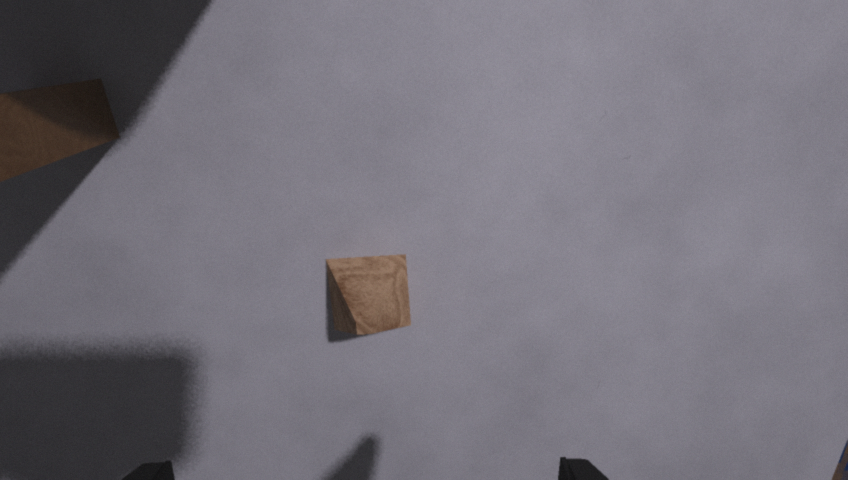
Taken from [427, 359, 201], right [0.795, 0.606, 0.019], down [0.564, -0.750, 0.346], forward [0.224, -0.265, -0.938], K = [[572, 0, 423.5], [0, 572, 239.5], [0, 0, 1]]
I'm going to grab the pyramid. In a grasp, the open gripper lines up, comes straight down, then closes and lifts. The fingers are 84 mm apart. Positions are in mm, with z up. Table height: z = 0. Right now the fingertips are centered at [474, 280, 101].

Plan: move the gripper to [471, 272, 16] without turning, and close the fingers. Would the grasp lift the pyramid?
Yes.
